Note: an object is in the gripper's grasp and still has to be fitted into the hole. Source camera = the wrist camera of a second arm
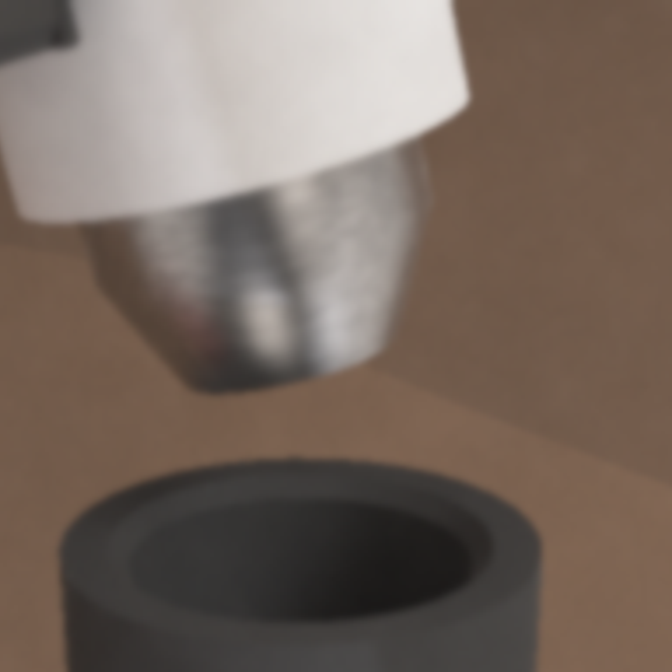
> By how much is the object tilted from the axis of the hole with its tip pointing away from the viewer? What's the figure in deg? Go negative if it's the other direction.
-4
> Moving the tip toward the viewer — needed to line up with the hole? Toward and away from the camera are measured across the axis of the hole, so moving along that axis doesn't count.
Yes
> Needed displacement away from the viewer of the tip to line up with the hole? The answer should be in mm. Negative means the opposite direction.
-3.0
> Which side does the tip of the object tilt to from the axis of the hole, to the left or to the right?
Right
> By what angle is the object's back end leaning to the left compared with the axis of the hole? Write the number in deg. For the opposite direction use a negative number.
13
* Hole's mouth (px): (300, 543)
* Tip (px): (290, 356)
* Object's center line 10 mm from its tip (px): (240, 149)
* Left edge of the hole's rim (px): (127, 544)
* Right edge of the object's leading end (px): (398, 330)
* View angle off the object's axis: 77°
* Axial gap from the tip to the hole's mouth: 8.5 mm
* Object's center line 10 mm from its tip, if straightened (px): (288, 146)
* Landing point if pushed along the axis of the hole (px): (291, 520)
